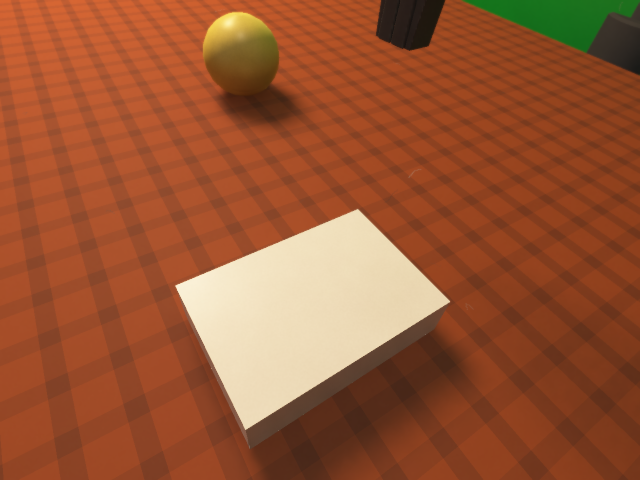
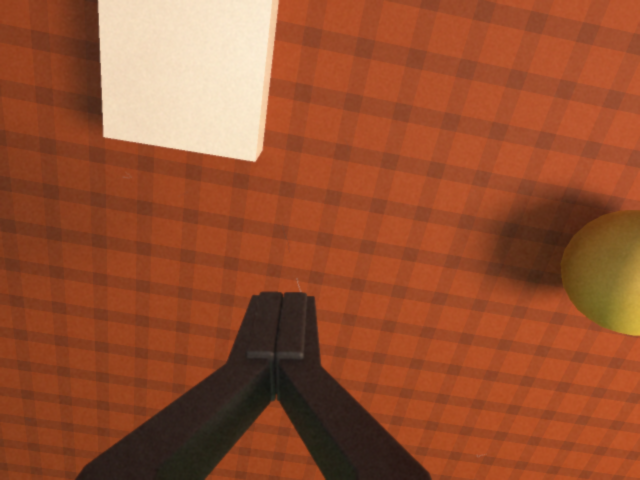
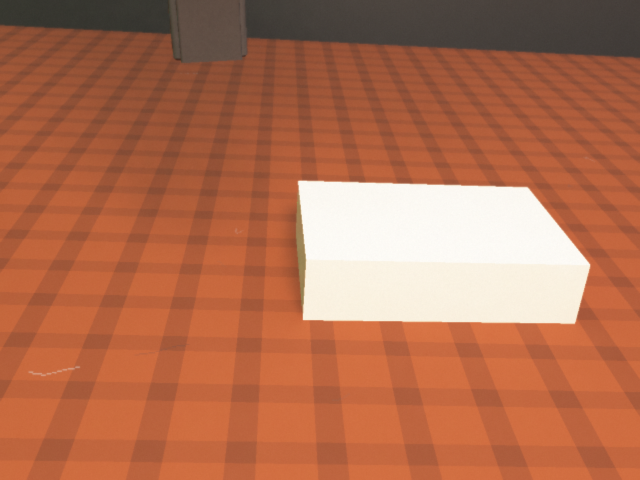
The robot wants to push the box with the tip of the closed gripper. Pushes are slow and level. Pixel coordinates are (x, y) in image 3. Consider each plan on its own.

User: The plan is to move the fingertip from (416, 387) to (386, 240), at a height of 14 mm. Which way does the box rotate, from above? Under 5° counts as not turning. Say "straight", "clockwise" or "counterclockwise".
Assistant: clockwise

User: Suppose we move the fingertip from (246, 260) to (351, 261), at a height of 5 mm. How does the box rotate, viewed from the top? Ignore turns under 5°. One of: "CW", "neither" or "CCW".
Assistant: neither
